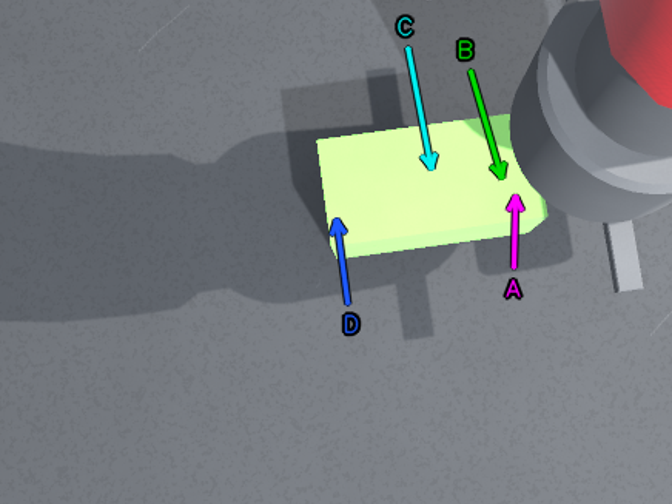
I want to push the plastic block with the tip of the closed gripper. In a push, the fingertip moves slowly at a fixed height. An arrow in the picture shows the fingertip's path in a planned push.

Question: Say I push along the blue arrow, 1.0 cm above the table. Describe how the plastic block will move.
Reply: It slides, and turns clockwise by about 25° (seen from above).
